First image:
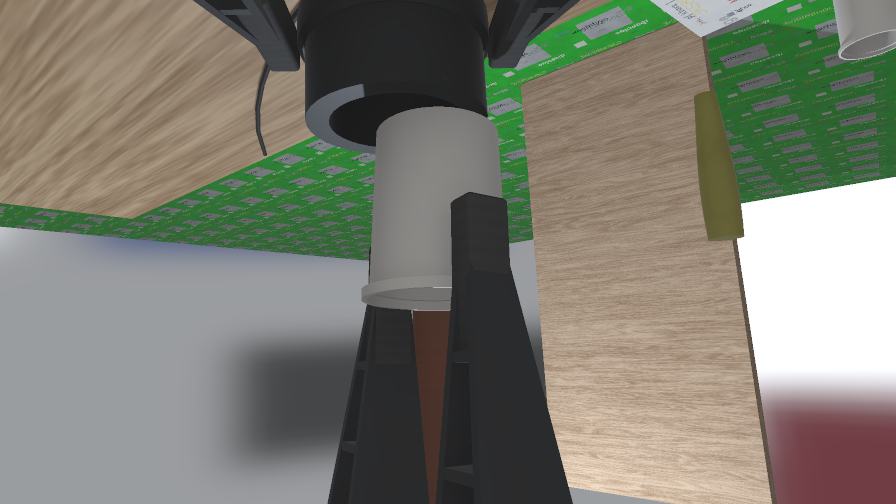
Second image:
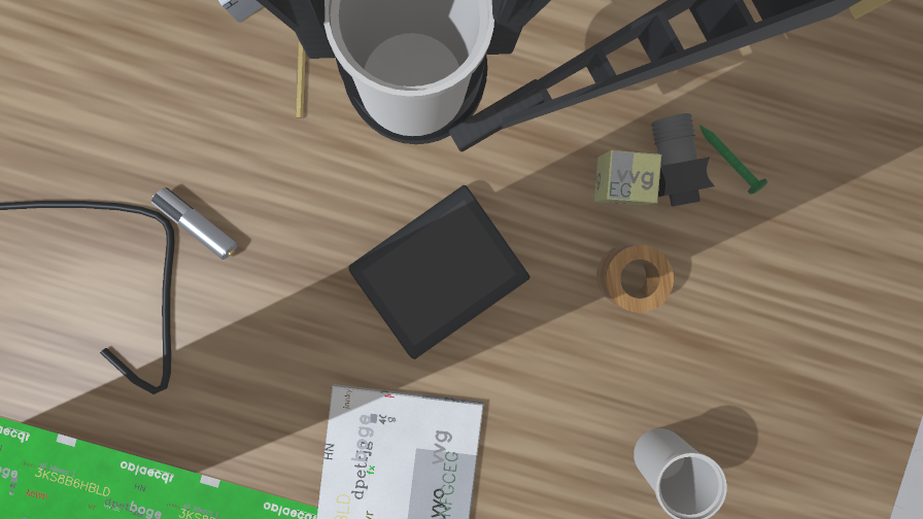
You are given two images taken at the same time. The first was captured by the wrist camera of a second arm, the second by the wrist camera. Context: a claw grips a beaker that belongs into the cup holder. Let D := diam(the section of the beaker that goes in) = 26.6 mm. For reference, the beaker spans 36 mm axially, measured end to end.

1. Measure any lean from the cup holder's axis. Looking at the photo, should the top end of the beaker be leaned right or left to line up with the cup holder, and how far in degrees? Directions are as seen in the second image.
Left, 4°

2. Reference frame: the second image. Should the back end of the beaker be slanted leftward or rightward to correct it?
It should be slanted leftward.

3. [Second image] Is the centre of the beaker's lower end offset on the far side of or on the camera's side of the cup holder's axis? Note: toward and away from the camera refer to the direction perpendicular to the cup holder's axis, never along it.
Camera's side

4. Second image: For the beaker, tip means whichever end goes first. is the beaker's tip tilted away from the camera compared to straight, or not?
no

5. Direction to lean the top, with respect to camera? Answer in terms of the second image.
Toward the camera.
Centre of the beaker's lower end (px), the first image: x=437, y=137
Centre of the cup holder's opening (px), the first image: x=397, y=123
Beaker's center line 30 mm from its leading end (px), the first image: x=438, y=271
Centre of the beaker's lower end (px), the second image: x=412, y=83
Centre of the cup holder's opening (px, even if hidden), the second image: x=410, y=47
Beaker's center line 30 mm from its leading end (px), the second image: x=410, y=27
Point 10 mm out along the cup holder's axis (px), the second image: x=407, y=32
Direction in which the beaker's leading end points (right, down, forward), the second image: [-0.06, 0.06, 1.00]
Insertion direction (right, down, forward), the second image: [-0.01, -0.02, 1.00]
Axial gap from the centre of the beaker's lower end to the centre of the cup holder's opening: 1.6 mm
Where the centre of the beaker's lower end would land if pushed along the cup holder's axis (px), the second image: x=413, y=85
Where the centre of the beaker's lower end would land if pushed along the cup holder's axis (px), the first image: x=436, y=130

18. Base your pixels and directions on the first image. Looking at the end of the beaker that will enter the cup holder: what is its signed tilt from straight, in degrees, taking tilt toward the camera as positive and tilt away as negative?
-5°

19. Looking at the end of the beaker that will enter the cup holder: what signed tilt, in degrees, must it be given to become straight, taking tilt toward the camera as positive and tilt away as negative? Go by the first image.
5°
